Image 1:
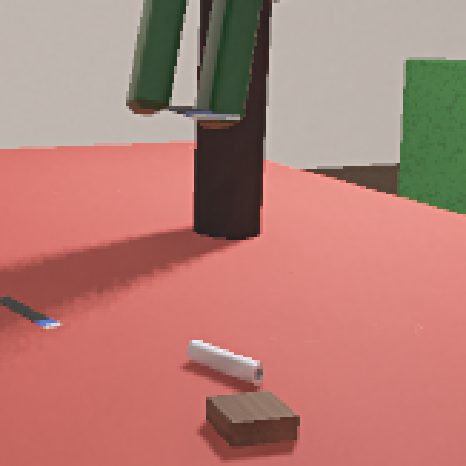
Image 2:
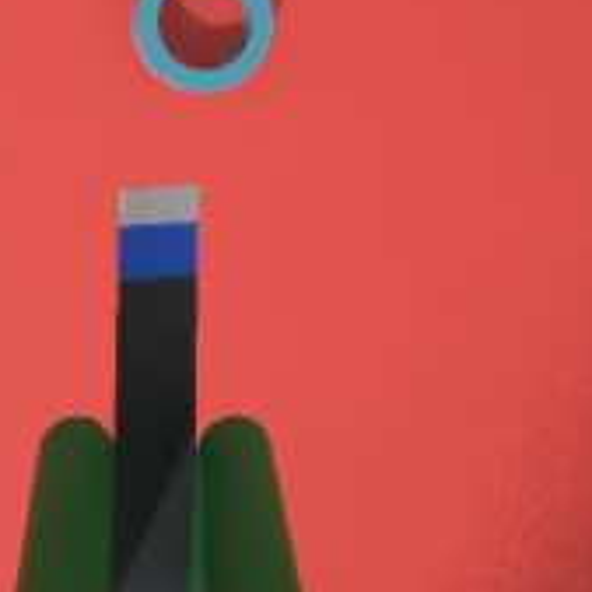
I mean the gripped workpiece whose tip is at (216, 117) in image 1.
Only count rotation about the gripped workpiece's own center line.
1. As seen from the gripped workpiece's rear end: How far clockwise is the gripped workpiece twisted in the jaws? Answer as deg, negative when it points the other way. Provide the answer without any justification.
10
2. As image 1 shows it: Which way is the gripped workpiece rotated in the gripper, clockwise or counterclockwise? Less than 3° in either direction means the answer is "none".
Counterclockwise
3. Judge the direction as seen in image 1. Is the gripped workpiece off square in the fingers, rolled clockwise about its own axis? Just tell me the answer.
No
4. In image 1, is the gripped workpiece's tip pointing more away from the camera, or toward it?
Toward
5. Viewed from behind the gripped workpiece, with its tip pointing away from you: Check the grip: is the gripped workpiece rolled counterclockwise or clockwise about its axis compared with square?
Clockwise
